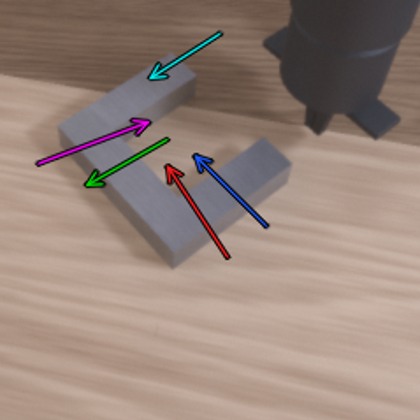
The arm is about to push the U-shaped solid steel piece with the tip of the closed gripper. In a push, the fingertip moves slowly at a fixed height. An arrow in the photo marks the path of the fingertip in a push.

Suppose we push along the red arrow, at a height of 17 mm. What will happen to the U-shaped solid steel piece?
It slides along with almost no turn.
